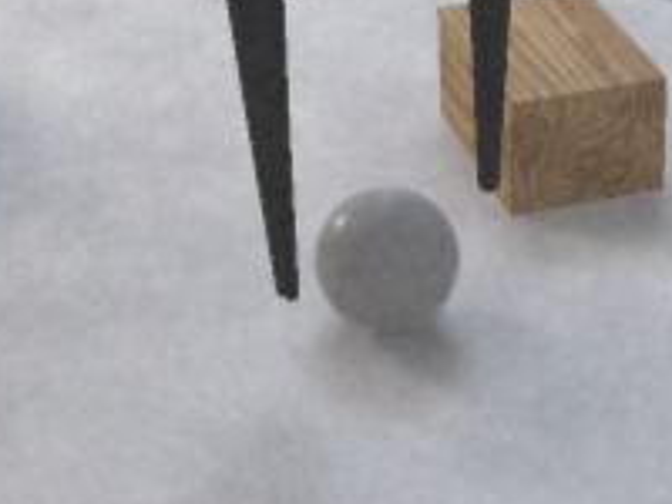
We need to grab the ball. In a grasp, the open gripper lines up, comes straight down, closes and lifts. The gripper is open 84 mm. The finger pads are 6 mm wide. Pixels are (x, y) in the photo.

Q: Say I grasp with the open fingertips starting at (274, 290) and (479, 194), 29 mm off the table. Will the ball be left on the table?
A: No.
